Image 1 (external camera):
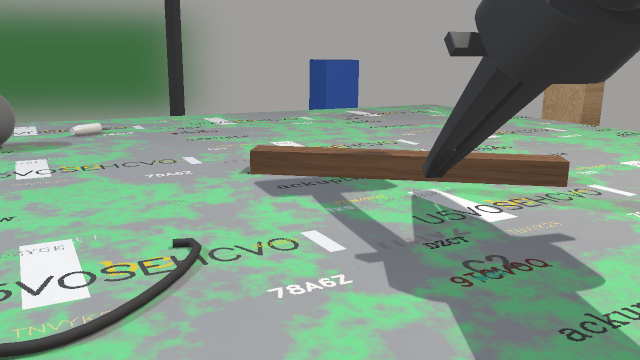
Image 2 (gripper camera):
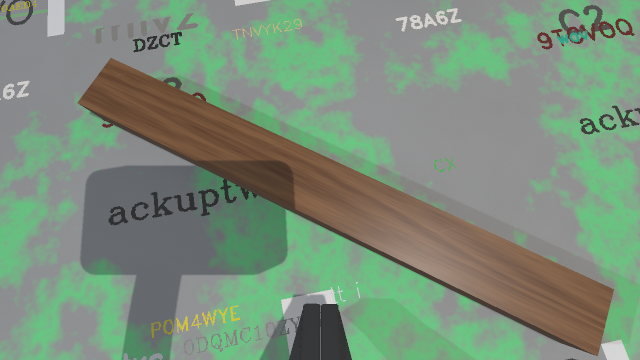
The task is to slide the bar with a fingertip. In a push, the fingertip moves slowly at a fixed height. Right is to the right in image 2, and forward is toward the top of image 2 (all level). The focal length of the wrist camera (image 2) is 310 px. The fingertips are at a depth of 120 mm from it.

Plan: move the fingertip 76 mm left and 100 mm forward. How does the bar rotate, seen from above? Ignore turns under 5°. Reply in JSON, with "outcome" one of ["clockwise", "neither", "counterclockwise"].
{"outcome": "clockwise"}
